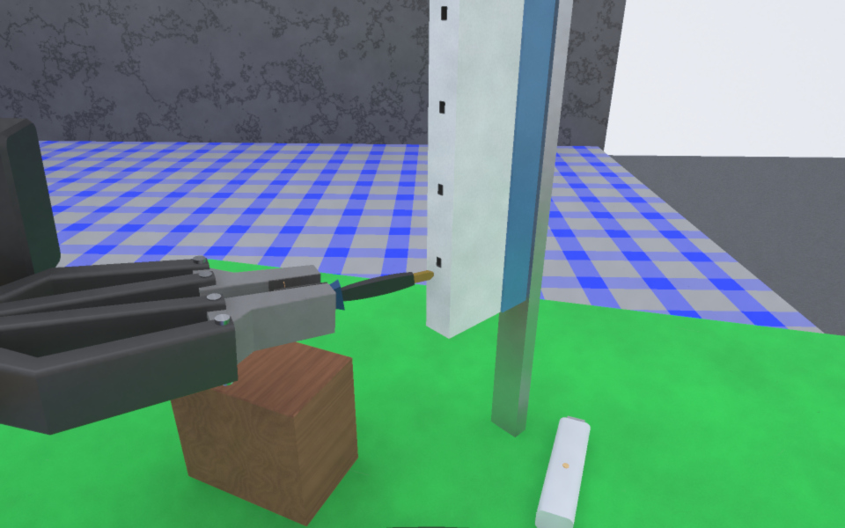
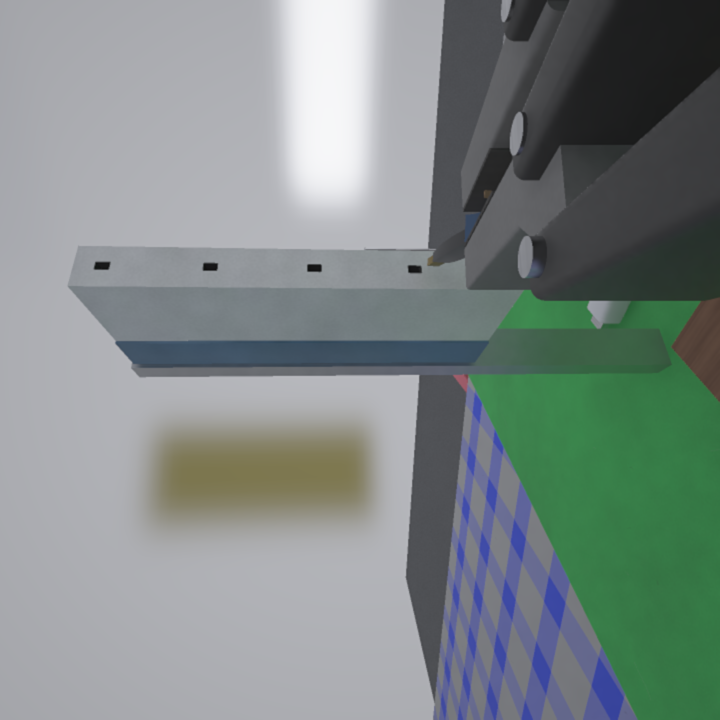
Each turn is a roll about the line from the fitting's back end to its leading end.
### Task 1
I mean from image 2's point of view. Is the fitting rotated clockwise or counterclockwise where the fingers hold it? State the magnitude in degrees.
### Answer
0 deg
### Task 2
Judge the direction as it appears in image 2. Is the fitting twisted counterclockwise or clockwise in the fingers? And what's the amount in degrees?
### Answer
0 deg
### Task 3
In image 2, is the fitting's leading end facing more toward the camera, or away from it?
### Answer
away
